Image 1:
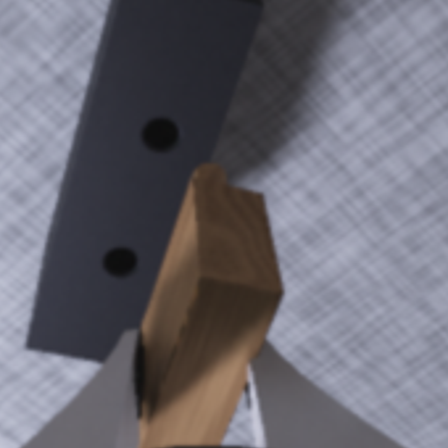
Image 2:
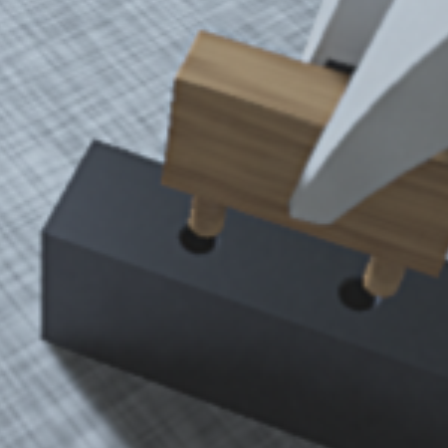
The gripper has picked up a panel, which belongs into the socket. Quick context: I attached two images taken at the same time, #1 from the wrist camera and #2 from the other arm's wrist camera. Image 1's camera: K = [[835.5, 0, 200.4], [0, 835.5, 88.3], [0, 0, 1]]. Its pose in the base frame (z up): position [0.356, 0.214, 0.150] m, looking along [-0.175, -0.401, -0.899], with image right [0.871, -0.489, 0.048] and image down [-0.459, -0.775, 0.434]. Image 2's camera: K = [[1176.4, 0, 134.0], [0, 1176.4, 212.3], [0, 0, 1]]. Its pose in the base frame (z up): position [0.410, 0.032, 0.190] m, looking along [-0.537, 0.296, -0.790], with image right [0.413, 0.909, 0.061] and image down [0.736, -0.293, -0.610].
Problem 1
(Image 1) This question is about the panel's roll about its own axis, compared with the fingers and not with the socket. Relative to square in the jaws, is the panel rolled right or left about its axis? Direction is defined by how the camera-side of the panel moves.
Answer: Right
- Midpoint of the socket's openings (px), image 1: (140, 201)
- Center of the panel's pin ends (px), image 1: (185, 245)
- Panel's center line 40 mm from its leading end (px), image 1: (193, 397)
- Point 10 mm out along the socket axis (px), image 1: (140, 227)
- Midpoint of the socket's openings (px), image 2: (278, 265)
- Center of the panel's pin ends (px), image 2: (292, 254)
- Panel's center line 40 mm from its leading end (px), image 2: (332, 110)
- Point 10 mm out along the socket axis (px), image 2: (285, 236)
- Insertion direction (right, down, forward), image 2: [-0.06, 0.61, 0.79]
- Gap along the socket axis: 16.8 mm
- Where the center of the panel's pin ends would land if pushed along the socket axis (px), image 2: (278, 303)
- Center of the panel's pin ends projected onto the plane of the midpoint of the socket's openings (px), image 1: (182, 199)
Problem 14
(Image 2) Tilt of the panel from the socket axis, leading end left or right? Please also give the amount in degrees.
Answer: 0°
